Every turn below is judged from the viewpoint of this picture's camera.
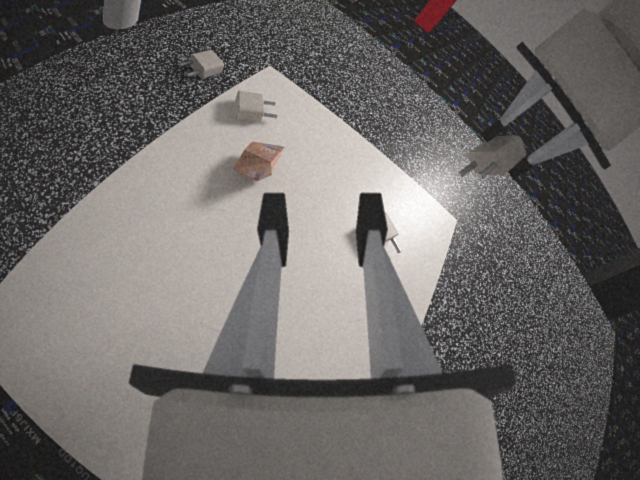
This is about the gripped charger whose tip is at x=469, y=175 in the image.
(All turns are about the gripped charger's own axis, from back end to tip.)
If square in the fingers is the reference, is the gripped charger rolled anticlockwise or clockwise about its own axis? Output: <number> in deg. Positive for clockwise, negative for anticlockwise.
24
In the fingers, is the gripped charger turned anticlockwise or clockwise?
Clockwise
